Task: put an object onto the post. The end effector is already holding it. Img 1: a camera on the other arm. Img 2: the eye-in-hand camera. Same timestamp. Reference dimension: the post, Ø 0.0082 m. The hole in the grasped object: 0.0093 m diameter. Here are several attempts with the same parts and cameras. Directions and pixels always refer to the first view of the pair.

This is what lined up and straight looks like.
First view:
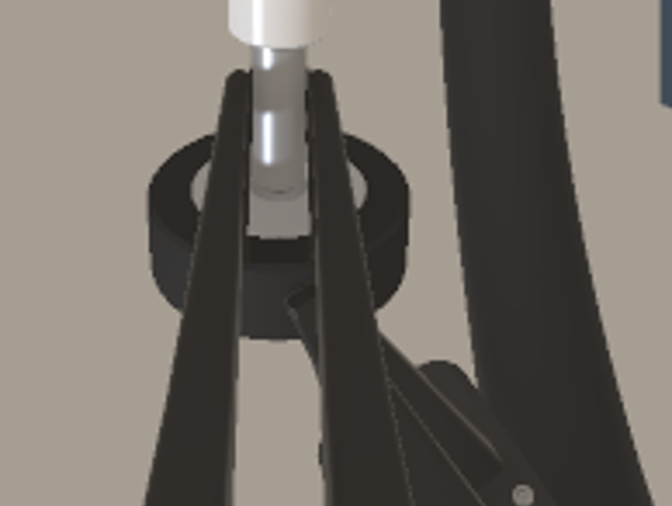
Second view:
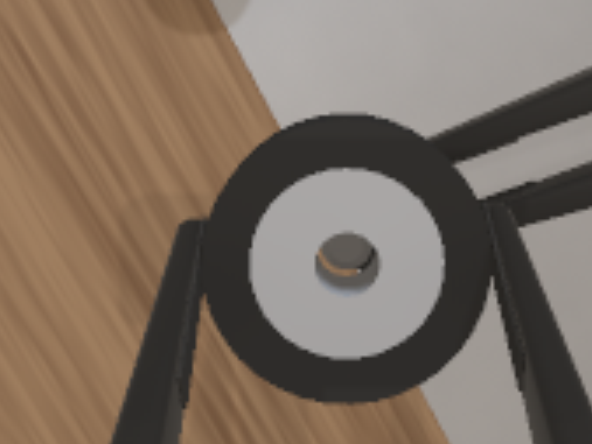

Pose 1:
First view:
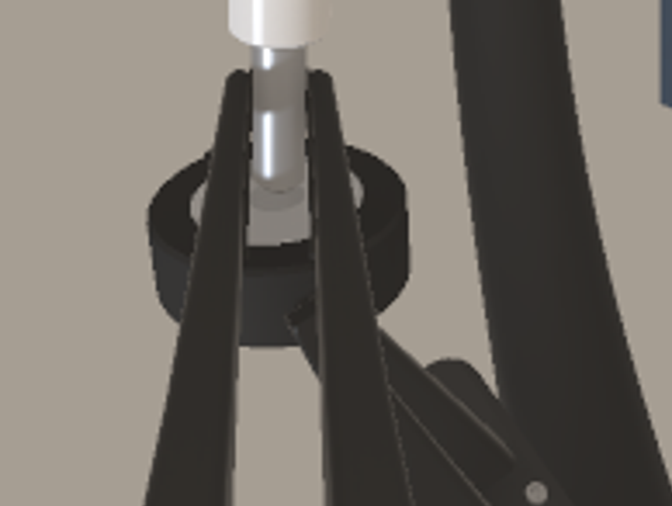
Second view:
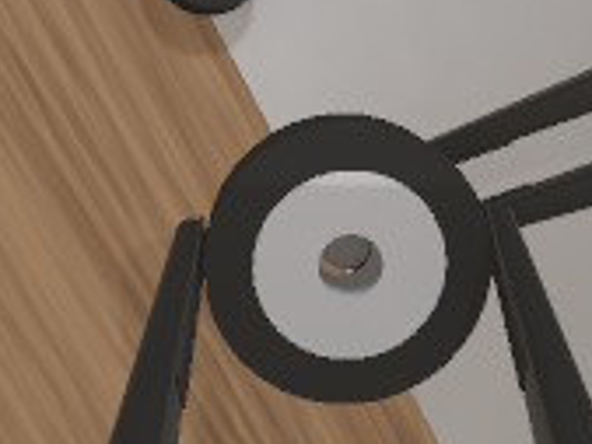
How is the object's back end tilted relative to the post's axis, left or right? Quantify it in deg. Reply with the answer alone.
5° right
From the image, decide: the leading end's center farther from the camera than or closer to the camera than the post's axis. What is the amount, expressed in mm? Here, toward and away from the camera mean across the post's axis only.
0.2 mm farther
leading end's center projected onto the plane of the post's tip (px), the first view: x=276, y=183
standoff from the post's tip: 2.4 mm
